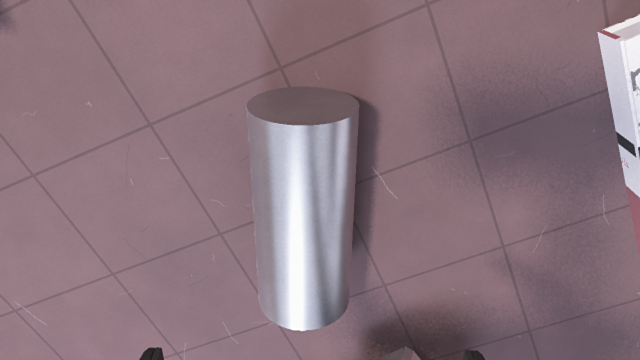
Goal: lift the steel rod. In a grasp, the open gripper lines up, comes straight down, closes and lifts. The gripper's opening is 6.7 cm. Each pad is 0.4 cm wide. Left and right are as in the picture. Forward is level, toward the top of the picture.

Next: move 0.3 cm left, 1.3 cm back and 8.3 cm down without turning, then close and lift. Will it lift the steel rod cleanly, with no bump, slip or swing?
Yes

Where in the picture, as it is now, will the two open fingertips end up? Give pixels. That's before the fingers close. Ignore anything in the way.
(221, 205) and (395, 207)

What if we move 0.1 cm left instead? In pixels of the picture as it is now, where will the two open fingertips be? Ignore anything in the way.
(160, 352) and (459, 355)
